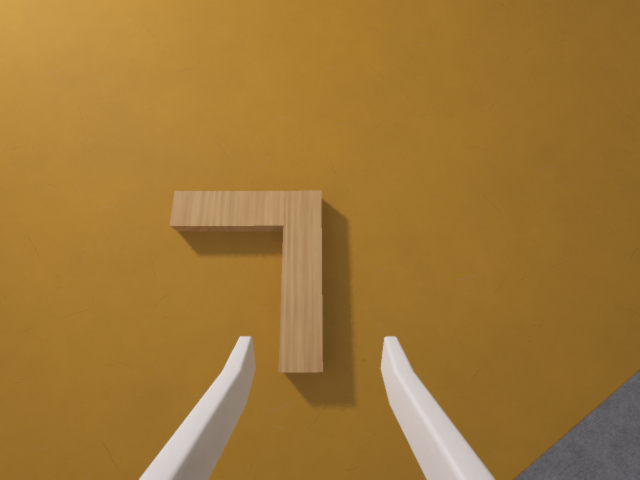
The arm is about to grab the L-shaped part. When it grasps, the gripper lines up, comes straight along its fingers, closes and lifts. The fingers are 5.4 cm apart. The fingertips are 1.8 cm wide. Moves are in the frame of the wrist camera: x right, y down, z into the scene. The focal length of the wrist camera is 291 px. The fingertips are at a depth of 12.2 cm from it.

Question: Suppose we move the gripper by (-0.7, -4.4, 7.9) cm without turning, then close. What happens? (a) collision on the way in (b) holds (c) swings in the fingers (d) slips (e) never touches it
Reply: b

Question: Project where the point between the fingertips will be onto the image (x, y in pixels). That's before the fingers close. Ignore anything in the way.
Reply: (309, 244)
